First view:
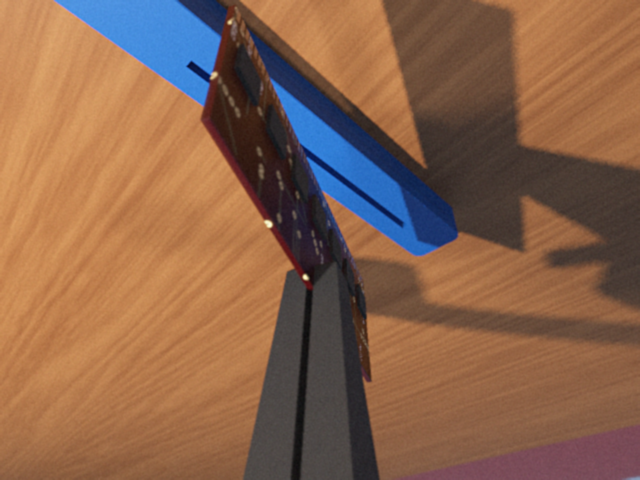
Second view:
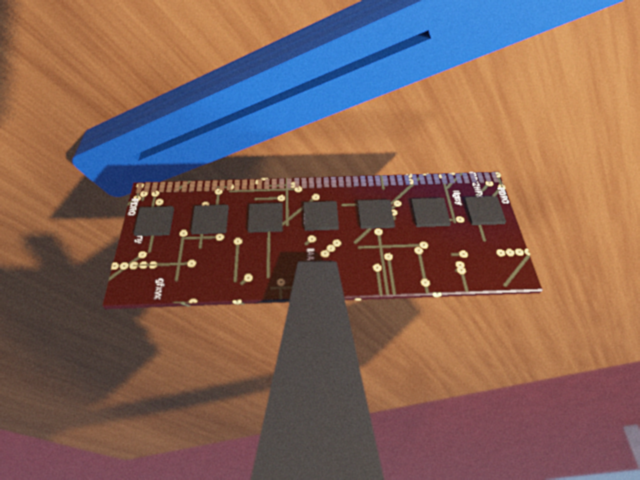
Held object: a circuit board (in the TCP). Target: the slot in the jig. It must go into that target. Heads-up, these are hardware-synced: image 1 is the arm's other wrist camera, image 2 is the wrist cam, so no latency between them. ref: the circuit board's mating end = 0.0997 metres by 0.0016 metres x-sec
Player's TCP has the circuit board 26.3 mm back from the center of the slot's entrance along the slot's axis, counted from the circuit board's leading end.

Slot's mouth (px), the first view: [316, 159]
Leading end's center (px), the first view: [314, 180]
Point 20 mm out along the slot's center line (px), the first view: [316, 204]
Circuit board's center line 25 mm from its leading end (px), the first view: [314, 251]
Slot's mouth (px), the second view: [264, 103]
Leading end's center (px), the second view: [317, 178]
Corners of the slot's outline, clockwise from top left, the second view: [135, 154], [422, 32], [425, 41], [141, 159]
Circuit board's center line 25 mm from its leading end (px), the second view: [322, 253]
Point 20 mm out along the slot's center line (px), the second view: [259, 149]
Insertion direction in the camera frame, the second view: [0.00, -0.80, 0.60]
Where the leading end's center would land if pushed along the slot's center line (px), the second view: [317, 117]
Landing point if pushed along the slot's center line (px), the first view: [314, 119]

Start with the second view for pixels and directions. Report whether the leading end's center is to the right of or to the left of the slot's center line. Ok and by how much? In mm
Right, 16 mm

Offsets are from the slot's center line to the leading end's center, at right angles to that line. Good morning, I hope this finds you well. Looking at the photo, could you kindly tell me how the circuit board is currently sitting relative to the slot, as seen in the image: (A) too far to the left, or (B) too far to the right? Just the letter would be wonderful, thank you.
B

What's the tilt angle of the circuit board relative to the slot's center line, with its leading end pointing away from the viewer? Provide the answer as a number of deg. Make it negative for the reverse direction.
-1

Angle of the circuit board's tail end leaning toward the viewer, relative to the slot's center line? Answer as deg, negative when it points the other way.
-1

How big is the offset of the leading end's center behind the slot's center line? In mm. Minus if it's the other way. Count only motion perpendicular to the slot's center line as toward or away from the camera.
4

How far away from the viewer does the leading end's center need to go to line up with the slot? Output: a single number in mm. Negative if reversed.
-4

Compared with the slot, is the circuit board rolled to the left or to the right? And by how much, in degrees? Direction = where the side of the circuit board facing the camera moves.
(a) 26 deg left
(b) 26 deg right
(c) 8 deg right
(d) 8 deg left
b

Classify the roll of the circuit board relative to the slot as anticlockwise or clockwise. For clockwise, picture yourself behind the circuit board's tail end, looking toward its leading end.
Clockwise

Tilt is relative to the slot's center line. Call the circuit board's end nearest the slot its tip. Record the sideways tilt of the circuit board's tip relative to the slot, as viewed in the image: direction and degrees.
Left, 2°

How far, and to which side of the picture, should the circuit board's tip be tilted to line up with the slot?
2° to the right

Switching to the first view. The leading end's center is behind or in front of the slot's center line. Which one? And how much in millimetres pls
In front, 17 mm
